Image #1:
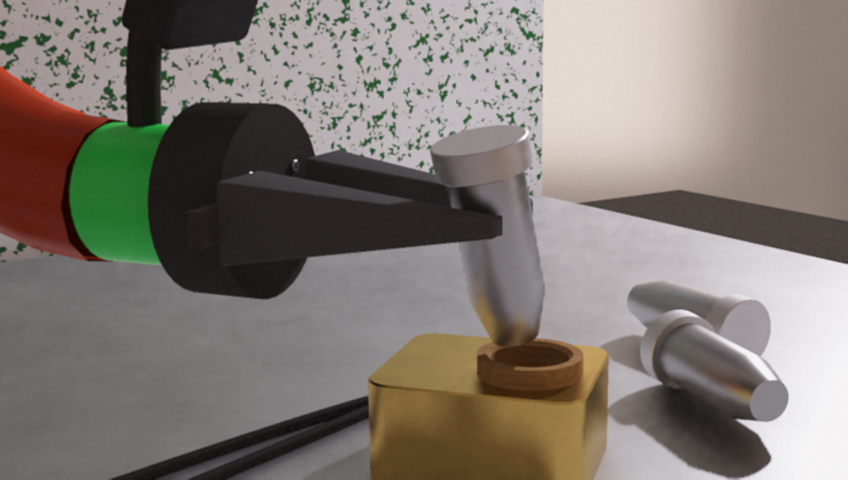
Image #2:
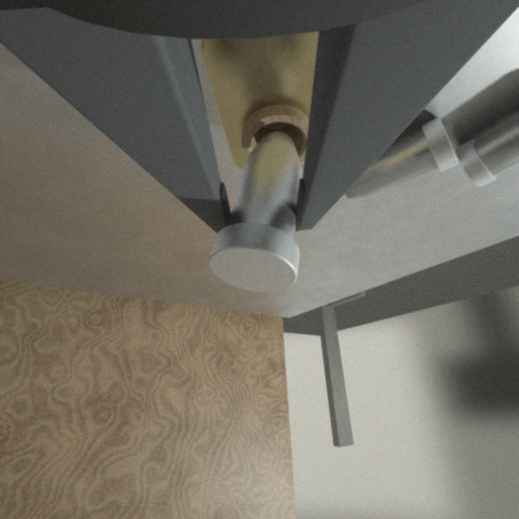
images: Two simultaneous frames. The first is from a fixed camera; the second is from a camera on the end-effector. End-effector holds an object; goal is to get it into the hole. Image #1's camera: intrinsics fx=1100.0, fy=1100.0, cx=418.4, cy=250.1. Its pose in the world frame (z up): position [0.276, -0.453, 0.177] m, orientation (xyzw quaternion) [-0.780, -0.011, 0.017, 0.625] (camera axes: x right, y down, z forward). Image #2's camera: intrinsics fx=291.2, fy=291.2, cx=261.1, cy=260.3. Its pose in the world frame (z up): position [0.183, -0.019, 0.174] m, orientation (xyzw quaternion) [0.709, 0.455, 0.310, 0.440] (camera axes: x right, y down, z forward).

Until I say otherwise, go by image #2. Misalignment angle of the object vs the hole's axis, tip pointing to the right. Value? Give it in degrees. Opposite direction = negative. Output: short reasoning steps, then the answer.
Tip at (277, 147)
50 mm back along its center line: (263, 219)
If it were straight, that would be at (284, 227)
The difference has a component of 20.0 px to the left
At about 2.2 px/mm, that's 20.0 / 2.2 = 9.1 mm
Its back end leans asin(9.1 / 50) = 10° that way, so its tip points to the right
=> +10
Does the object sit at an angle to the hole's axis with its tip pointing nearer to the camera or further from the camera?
Further
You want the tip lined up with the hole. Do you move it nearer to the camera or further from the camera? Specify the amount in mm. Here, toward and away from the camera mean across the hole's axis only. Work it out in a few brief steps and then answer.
Image #2: tip at (277, 147), hole at (277, 146)
Image #1: tip at (515, 335), hole at (529, 353)
Let g be the gap along the axis, d the offset away from image #2's camera, and s the offset to the right in image #2
s ≈ 0.1 mm
In image #2 it looks 0.4 mm out along the axis: 0.69 g + 0.72 d = 0.4
In image #1 it looks 6.6 mm out along the axis: 0.95 g - 0.07 d + 0.3 s = 6.6
Solving: g = 6.5 mm, d = -5.7 mm
=> 5.7 mm further
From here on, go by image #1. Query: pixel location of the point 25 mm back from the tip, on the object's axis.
(503, 275)
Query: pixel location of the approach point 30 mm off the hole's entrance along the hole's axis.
(530, 276)
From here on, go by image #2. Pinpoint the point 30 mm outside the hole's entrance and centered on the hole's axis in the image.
(281, 189)
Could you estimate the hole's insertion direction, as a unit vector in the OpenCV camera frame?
[-0.04, -0.91, 0.42]
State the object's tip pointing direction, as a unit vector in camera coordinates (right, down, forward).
[0.16, -0.84, 0.51]
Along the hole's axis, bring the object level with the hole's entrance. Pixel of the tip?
(277, 138)
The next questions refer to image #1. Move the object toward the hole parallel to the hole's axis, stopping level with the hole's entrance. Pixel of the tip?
(515, 352)
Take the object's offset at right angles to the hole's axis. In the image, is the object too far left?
Yes
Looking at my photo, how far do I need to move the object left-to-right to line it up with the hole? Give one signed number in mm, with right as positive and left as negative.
+5.6 mm
